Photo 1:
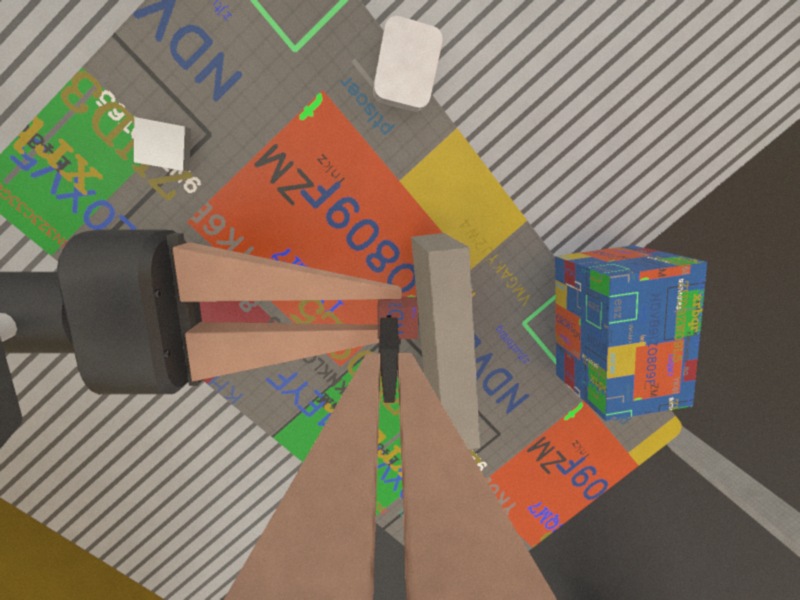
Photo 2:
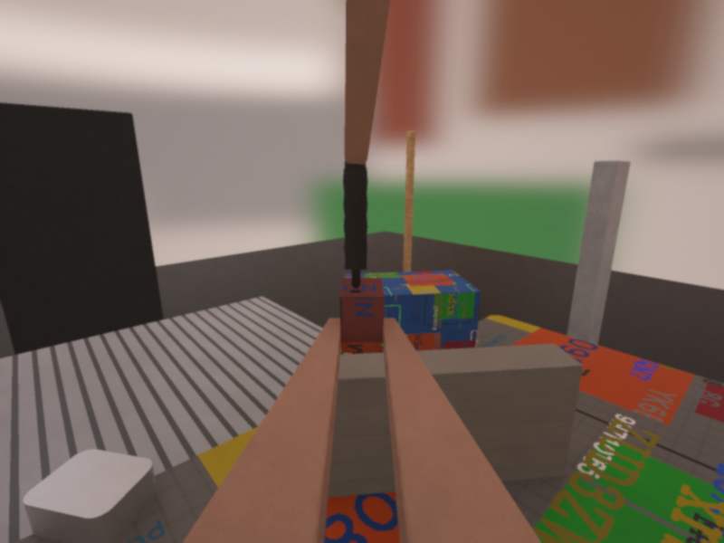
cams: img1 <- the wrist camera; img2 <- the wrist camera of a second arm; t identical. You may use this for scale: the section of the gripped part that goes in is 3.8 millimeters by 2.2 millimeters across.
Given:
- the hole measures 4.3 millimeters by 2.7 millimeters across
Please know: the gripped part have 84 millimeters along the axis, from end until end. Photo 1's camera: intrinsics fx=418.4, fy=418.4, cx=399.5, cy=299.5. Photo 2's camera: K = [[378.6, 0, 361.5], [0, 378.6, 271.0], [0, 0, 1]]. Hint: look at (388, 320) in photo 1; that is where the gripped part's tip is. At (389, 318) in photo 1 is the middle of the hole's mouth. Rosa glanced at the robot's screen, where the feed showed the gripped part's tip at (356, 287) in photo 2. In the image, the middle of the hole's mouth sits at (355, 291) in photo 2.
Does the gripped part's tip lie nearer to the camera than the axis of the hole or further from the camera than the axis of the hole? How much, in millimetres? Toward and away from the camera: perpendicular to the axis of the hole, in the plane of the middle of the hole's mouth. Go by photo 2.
Nearer, 0.1 mm

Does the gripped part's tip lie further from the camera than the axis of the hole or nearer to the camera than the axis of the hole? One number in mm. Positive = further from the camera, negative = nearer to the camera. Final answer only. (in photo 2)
-0.1
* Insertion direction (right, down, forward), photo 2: [0.00, 0.94, 0.35]
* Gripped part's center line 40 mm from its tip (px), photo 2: (355, 193)
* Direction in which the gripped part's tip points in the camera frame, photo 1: [-0.03, -0.28, 0.96]
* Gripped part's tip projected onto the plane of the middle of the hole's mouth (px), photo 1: (388, 319)
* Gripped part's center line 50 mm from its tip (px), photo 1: (389, 357)
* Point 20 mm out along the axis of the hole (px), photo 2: (355, 246)

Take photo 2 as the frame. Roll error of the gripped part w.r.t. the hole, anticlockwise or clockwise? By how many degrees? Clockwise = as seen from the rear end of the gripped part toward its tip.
Hard to tell from this view: probably between 24.0 degrees clockwise and 10.0 degrees anticlockwise. I'd look again from closer, or from another side.
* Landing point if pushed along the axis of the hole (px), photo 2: (356, 291)

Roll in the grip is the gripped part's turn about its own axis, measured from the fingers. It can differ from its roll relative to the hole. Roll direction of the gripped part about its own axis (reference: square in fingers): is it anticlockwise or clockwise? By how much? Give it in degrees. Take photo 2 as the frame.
Hard to tell from this view: somewhere between 23.0 degrees clockwise and 12.0 degrees anticlockwise. I'd look again from closer, or from another side.

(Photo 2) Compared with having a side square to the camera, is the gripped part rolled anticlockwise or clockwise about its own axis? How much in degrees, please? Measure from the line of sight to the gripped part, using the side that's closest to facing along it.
Can't tell exactly from this view: probably between 41.0 degrees clockwise and 12.0 degrees anticlockwise. I'd look again from closer, or from another side.
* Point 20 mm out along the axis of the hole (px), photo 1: (389, 331)
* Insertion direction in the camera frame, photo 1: [-0.03, -0.28, 0.96]

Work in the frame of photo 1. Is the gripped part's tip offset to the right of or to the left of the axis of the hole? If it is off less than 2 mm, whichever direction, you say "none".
none
